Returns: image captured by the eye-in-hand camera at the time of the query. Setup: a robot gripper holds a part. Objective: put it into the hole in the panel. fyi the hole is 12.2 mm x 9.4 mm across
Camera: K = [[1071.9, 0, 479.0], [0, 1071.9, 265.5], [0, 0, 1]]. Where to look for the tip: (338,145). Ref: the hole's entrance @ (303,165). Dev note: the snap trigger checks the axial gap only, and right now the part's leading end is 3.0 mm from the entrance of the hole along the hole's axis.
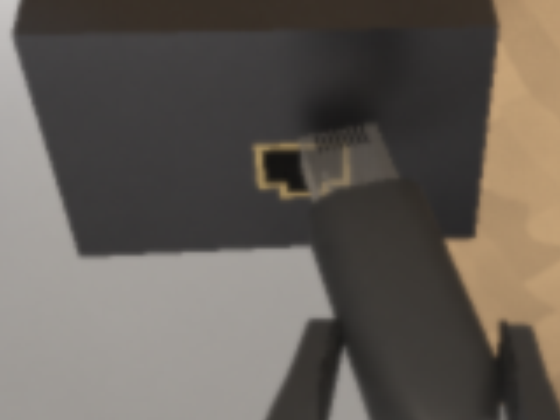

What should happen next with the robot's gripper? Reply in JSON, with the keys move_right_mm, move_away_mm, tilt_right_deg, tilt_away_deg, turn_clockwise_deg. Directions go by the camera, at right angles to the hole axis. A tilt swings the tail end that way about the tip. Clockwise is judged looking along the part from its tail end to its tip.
{"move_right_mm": -5.5, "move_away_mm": 6.6, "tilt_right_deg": -12, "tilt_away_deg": 0, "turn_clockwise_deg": 1}
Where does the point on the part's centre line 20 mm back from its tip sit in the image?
(374,240)
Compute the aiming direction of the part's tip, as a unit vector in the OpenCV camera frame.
[-0.33, -0.73, 0.60]
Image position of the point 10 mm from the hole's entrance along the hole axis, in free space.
(305,211)
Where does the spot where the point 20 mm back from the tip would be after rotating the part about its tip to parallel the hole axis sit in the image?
(345,244)
